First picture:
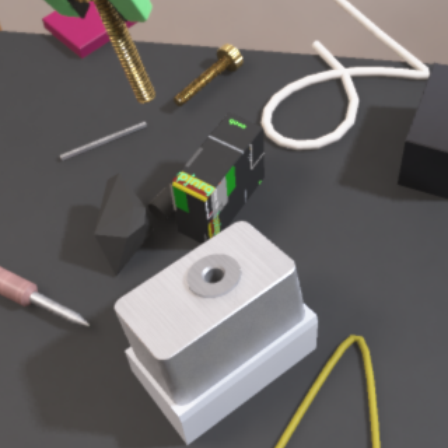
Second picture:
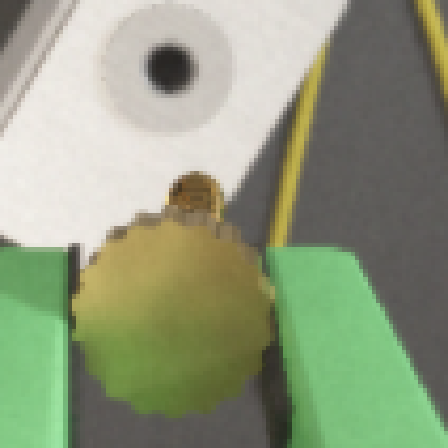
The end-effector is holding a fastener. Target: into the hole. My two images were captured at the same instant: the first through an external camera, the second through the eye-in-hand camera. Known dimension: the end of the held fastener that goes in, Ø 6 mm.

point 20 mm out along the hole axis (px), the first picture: [201, 236]

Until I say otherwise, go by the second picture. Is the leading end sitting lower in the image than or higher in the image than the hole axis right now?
lower

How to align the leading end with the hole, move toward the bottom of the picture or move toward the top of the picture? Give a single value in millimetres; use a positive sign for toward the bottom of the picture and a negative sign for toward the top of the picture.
-3.1

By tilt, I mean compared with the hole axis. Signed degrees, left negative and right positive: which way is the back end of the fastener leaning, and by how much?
-6°

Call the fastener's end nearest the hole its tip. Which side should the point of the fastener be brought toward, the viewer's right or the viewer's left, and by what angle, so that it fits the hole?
The viewer's left, 6°
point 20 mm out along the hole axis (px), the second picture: [176, 86]
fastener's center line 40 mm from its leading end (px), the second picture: [173, 311]

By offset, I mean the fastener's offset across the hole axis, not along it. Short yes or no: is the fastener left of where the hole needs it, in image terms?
Yes

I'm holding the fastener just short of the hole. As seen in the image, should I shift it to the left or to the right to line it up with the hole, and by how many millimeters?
To the right, 1.6 mm

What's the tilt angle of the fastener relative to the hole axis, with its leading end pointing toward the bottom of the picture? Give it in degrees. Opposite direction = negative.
0
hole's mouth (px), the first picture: [213, 274]
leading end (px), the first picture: [146, 97]
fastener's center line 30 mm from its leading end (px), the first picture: [109, 11]
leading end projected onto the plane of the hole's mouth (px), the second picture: [158, 90]
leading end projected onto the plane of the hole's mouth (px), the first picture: [206, 279]
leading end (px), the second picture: [196, 199]
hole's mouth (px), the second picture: [169, 69]
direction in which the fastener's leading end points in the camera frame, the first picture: [0.28, 0.74, 0.61]

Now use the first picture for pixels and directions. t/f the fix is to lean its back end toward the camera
true

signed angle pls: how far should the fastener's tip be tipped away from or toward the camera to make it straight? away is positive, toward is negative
+4°

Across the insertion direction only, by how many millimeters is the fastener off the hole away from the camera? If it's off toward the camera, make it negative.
-1.4 mm

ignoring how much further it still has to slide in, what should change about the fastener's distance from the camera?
make it farther
